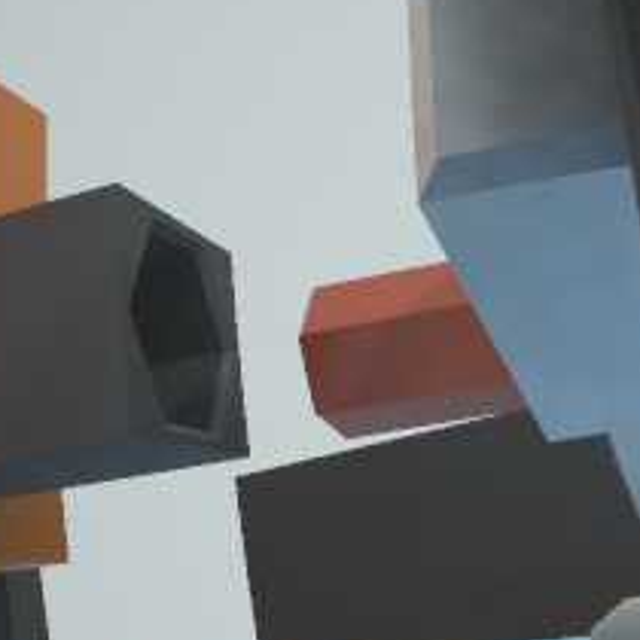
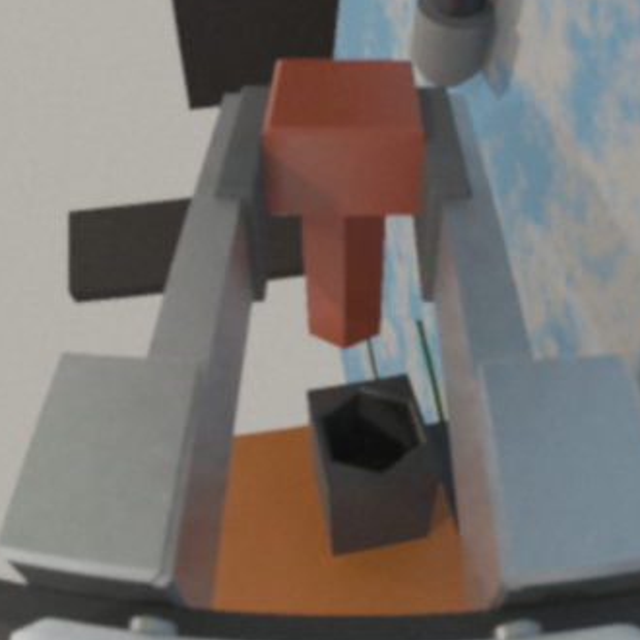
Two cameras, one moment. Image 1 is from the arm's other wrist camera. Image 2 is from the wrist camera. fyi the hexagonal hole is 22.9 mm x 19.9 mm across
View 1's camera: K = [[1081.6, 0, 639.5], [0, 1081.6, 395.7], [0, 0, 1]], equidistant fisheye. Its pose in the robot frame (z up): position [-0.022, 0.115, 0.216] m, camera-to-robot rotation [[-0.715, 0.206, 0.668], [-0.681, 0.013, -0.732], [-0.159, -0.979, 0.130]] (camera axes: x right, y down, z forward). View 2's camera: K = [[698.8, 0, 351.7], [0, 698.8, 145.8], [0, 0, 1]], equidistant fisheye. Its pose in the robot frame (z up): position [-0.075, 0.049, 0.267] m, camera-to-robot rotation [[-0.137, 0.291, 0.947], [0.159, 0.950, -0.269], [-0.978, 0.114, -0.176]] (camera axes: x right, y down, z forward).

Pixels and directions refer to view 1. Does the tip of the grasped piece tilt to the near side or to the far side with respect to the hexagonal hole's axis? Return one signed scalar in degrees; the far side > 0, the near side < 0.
0.7
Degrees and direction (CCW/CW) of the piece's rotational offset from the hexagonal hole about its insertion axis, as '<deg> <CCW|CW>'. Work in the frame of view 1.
12.1 CW
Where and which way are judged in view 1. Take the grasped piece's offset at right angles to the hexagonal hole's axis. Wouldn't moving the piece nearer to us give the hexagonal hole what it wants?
Yes
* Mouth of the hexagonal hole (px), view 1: (186, 331)
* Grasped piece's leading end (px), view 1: (325, 365)
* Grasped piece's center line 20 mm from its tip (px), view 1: (475, 337)
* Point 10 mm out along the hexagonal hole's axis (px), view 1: (273, 314)
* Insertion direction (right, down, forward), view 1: [-0.99, 0.16, 0.03]
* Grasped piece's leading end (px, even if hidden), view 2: (344, 320)
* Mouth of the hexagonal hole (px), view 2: (371, 428)
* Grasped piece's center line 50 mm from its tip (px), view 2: (344, 150)
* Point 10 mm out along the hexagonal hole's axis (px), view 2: (372, 403)
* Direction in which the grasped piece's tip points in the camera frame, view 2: [0.00, 0.83, 0.56]
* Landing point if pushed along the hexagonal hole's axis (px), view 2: (344, 335)
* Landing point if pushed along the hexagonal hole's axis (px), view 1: (286, 372)
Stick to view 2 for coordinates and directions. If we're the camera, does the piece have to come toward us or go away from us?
toward us
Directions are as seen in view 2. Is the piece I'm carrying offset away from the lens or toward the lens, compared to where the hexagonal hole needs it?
It's offset away from the lens.
